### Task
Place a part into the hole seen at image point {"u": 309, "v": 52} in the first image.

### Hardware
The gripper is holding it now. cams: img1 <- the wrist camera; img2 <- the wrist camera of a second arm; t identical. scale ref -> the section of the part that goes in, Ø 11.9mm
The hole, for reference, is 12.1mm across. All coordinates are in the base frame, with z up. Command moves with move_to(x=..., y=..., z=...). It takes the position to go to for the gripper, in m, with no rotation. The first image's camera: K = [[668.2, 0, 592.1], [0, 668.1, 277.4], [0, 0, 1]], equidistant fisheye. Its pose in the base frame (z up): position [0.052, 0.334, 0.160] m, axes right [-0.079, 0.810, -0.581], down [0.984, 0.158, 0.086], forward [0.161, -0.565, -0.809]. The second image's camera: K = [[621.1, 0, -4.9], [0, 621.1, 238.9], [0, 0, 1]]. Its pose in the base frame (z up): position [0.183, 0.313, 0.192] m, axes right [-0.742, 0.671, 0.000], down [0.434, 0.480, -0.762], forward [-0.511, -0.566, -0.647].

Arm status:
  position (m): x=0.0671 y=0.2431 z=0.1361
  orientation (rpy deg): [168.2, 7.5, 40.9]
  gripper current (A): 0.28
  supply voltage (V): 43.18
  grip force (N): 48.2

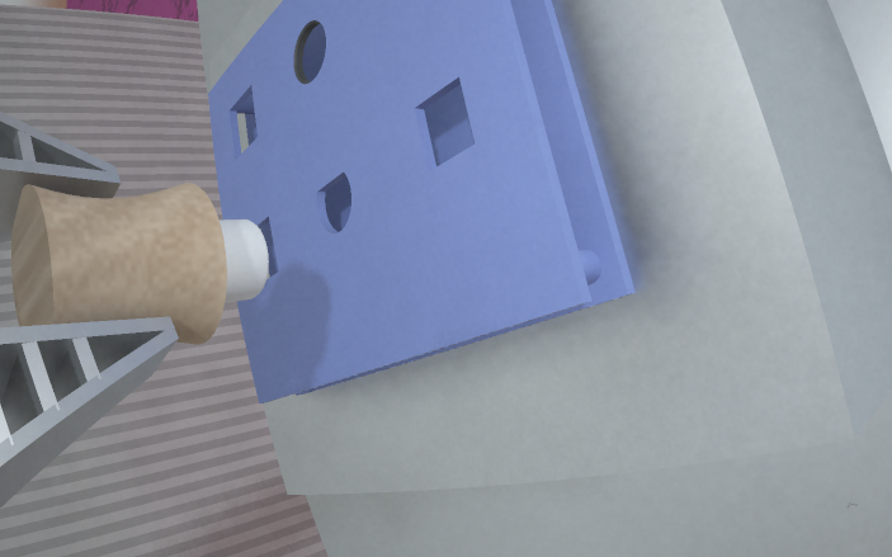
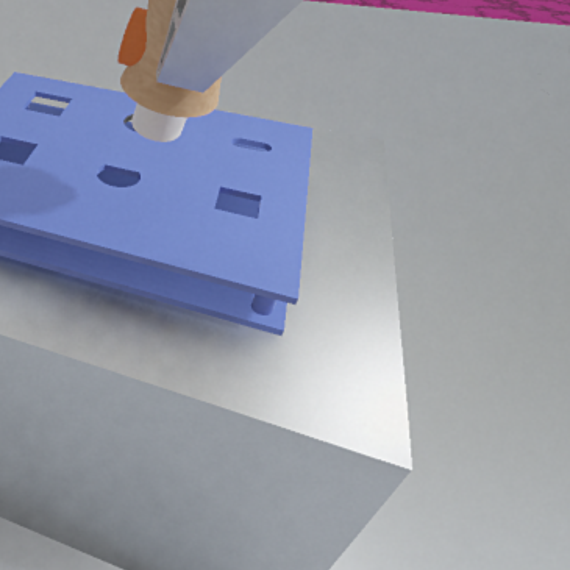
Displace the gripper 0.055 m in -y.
move_to(x=0.0671, y=0.1881, z=0.1361)
